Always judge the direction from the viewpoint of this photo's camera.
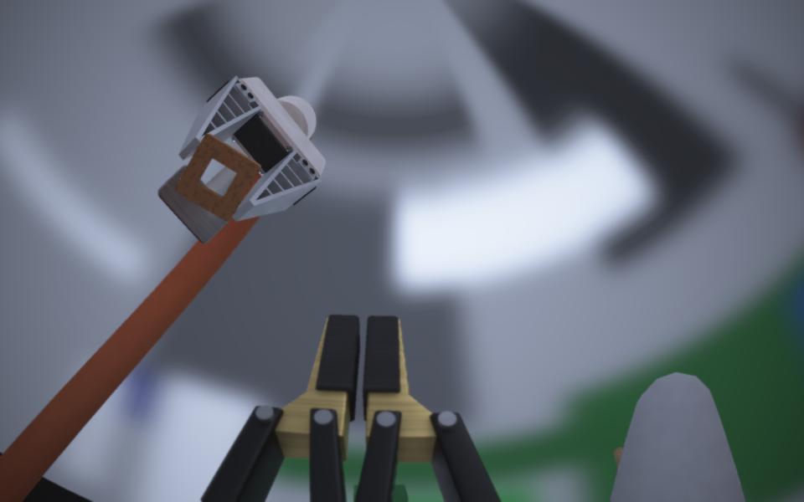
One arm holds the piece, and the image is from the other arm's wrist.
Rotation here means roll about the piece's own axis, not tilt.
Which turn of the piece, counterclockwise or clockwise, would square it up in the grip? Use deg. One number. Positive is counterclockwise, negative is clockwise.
-17
